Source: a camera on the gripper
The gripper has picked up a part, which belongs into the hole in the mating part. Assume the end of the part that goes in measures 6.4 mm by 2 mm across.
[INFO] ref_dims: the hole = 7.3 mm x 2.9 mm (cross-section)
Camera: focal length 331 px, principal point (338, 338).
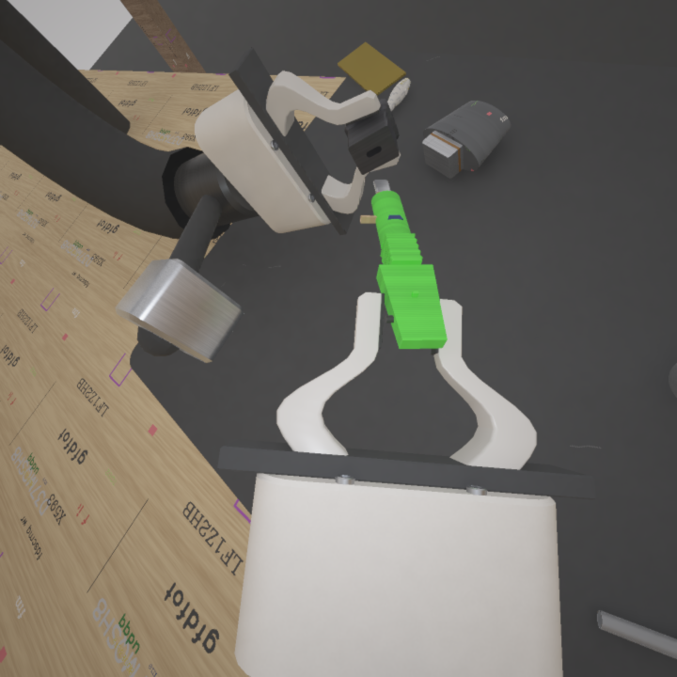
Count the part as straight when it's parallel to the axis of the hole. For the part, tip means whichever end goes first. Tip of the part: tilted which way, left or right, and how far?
4° to the left
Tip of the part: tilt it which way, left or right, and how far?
4° to the right
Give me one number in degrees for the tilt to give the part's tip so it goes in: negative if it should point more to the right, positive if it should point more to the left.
-4°
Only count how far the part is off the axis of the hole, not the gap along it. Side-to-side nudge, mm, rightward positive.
-1 mm
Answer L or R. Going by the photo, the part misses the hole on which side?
R
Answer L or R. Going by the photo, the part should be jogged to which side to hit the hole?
L
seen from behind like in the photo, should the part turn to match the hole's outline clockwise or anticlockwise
anticlockwise
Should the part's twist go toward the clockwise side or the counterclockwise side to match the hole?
counterclockwise
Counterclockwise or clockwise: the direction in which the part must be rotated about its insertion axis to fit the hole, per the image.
counterclockwise
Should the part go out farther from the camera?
No
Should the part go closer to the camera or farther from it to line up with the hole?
Closer
